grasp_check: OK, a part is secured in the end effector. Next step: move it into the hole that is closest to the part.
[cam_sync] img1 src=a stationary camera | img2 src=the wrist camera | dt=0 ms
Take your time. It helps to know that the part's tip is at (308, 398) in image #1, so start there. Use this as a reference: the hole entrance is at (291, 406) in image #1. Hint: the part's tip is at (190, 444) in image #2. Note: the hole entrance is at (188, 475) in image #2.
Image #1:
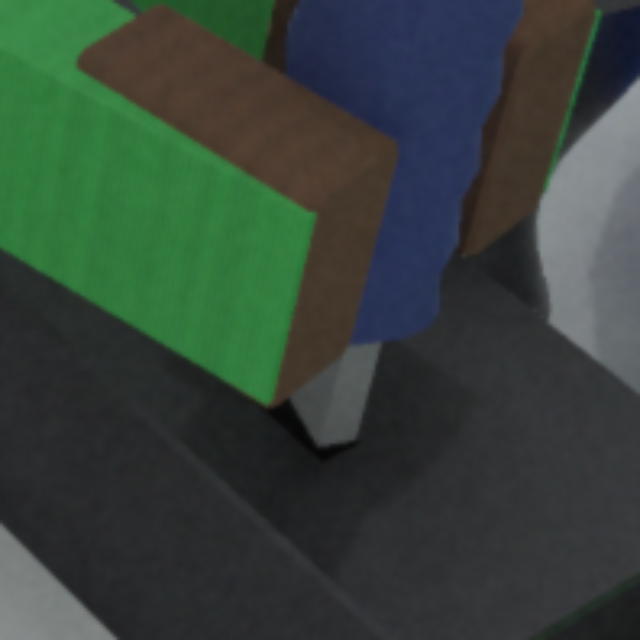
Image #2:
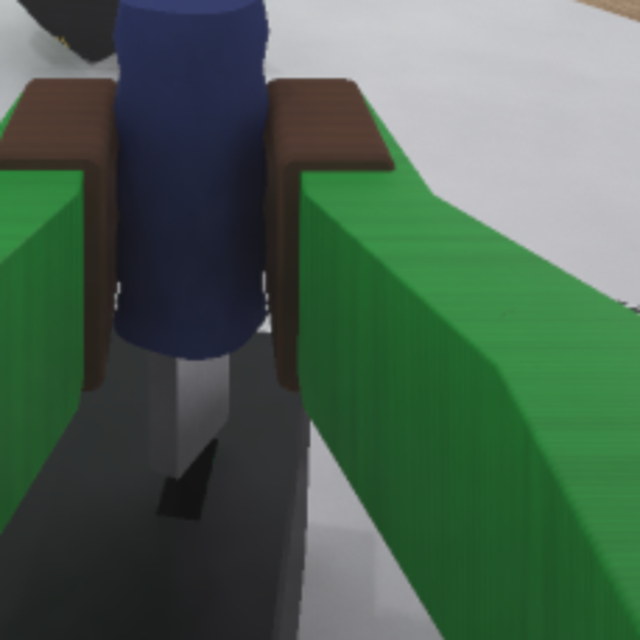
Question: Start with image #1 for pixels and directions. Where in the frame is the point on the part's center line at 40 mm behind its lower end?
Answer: (404, 14)
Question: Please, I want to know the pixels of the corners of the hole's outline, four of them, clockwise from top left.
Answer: (223, 372), (260, 354), (360, 441), (323, 461)
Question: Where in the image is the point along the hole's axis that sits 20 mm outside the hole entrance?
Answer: (329, 229)
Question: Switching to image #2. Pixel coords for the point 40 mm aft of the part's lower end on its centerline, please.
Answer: (192, 63)
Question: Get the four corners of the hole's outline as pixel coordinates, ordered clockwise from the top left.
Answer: (178, 435), (217, 440), (198, 519), (156, 513)
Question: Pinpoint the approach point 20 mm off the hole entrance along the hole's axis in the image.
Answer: (193, 283)
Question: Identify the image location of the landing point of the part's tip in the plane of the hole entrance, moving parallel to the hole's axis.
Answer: (190, 465)
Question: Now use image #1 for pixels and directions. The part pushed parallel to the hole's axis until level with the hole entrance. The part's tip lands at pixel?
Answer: (303, 417)
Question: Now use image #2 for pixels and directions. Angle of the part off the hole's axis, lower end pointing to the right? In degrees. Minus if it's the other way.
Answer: 1.5
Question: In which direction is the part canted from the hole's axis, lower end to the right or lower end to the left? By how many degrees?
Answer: right, 1.5 degrees
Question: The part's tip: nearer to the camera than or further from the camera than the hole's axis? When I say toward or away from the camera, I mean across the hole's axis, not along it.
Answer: further
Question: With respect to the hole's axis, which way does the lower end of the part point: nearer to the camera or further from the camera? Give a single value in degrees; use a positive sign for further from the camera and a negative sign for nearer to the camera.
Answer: -0.4
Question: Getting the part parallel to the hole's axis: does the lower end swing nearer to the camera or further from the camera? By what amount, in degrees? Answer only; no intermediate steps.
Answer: further, 0.4 degrees
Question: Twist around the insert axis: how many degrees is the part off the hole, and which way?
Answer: 18.9°, clockwise
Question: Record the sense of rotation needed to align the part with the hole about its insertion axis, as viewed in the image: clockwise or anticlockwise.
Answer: anticlockwise
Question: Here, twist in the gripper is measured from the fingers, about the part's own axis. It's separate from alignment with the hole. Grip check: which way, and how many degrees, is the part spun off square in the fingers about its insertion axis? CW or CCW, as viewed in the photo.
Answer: CW 28.6°
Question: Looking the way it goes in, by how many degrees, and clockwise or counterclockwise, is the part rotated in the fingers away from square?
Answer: It's rotated 28.6° clockwise away from square.
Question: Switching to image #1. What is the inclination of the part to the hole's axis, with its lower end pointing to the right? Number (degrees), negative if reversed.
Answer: -1.1
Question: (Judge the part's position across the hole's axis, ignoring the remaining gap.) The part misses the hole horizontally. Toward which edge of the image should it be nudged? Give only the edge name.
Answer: left
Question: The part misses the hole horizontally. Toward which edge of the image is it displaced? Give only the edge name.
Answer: right
